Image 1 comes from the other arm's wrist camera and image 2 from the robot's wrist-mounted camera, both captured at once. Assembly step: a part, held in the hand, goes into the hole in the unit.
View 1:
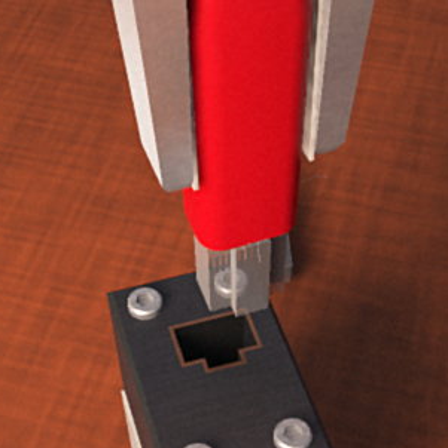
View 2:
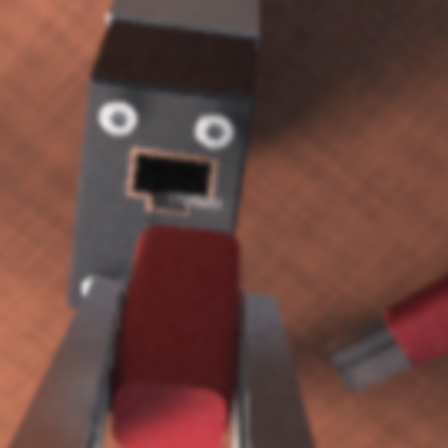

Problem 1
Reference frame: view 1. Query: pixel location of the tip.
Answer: [239, 286]
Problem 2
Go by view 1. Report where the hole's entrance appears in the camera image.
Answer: [214, 337]
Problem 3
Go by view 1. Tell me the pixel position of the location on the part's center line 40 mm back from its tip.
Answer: [240, 58]
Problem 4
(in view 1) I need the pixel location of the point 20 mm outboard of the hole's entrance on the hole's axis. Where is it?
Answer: [213, 253]
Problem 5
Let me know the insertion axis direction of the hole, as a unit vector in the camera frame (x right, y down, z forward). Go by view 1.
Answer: [0.03, 0.50, 0.87]
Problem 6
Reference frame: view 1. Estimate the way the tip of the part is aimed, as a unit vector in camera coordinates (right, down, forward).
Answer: [0.04, 0.50, 0.87]
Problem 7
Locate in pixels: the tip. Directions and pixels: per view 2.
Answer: [194, 214]
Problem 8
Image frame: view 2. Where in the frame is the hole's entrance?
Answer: [172, 177]
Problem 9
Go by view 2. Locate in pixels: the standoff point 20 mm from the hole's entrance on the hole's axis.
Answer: [163, 235]
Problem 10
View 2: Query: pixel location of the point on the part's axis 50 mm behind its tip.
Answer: [170, 403]
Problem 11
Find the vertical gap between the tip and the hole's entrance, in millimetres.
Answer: 11.6 mm
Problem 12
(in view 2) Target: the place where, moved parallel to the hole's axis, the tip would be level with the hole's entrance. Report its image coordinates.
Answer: [197, 182]
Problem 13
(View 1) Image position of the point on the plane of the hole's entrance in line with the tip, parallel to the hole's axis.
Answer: [239, 332]
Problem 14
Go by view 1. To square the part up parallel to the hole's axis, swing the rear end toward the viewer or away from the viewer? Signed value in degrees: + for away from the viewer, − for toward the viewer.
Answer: 0
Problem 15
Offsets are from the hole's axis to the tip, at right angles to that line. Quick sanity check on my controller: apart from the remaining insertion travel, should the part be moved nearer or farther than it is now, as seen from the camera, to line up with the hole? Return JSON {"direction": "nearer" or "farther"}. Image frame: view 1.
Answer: {"direction": "nearer"}
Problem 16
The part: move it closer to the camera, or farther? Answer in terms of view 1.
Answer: Closer
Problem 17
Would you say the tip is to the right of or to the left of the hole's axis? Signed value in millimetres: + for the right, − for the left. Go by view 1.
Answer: 3.9
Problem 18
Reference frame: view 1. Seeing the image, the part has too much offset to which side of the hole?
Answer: The right
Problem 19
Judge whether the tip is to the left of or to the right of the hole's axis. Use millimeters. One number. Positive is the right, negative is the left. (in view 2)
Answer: 4.0
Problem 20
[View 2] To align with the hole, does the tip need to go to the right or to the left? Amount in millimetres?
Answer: Left, 4.0 mm
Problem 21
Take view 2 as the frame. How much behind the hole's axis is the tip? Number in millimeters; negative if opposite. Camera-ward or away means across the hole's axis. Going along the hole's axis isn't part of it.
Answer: 0.3
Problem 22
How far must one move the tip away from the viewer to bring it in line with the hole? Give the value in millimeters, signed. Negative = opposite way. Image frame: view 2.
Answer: -0.3
